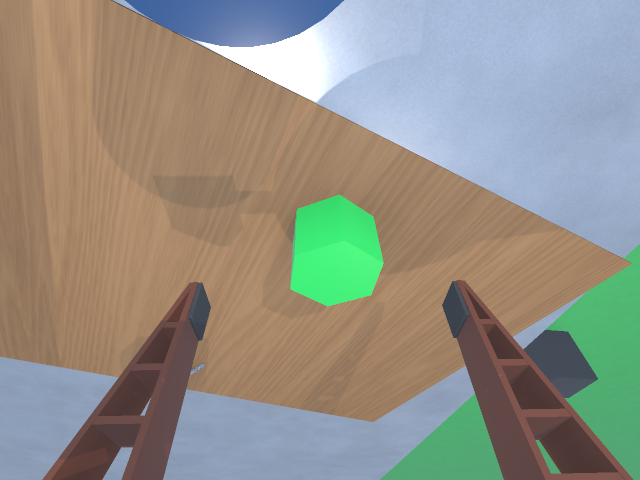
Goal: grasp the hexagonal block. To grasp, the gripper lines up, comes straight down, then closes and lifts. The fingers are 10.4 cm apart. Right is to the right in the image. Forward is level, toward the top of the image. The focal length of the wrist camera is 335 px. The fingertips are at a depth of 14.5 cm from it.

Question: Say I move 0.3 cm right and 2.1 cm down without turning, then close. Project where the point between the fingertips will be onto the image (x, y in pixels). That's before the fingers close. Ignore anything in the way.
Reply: (331, 258)

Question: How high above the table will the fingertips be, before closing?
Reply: 1.3 cm

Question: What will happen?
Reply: It's held firmly, and lifts cleanly.
